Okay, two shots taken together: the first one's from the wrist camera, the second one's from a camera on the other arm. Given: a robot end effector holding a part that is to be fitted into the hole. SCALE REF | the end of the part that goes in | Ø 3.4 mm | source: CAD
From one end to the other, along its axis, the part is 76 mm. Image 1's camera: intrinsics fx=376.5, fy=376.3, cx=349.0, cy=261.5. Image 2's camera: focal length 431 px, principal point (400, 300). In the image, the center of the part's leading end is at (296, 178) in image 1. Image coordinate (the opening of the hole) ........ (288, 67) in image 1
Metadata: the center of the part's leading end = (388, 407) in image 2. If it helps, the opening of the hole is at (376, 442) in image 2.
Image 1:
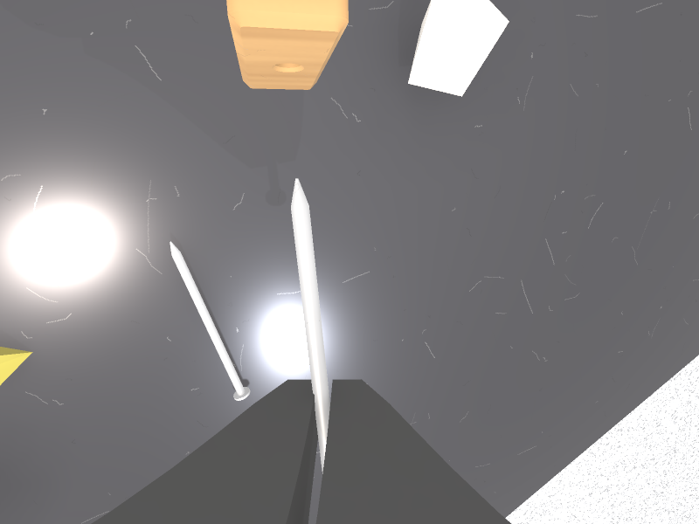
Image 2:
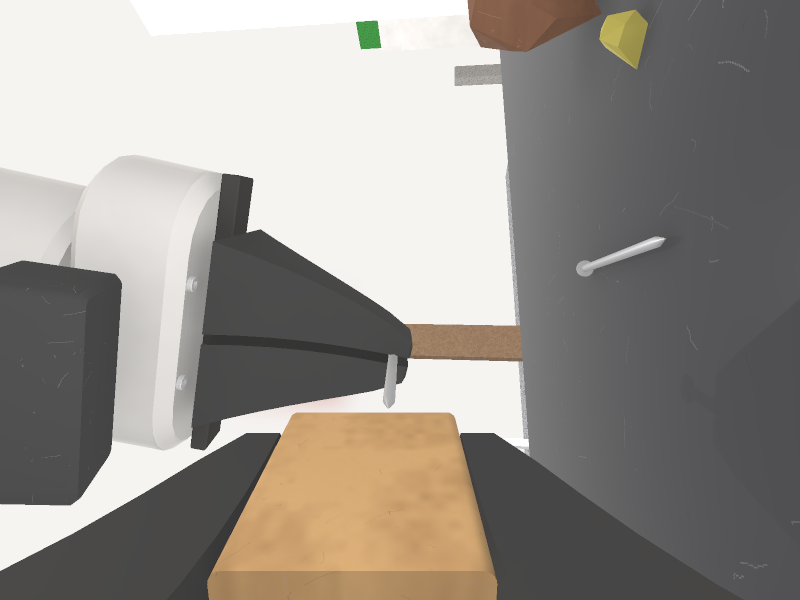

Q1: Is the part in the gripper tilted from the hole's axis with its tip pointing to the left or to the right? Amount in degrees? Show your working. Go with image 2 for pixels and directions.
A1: Tip at (388, 407)
30 mm back along its center line: (391, 371)
If it were straight, that would be at (390, 365)
The difference has a component of 1.5 px to the right
At about 3.03 px/mm, that's 1.5 / 3.03 = 0.5 mm
Its rear end leans asin(0.5 / 30) = 1° that way, so its tip points to the left
Answer: 1 degree left

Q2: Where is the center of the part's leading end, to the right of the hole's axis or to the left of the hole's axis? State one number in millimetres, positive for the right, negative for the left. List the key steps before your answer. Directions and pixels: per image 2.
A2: Tip at (388, 407), hole at (376, 442)
Gap along the axis ≈ 18.0 mm
Pushed straight in, it lands at (386, 445)
Its miss has a component of 10.0 px to the right
Scale that way ≈ 4.53 px/mm
Offset = 10.0 / 4.53 = 2.2 mm
Answer: 2.2

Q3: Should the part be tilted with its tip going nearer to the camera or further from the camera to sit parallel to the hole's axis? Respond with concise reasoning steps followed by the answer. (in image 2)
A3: Tip at (388, 407)
30 mm back along its center line: (391, 371)
If it were straight, that would be at (390, 365)
The difference has a component of 5.2 px further from the camera
At about 2.85 px/mm, that's 5.2 / 2.85 = 1.8 mm
Its rear end leans asin(1.8 / 30) = 3° that way, so its tip points nearer to the camera
Answer: further
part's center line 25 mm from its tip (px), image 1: (311, 306)
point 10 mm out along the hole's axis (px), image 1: (291, 131)
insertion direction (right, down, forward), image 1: [-0.02, -0.97, -0.22]
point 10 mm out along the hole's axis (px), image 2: (378, 420)
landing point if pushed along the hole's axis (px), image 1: (291, 71)
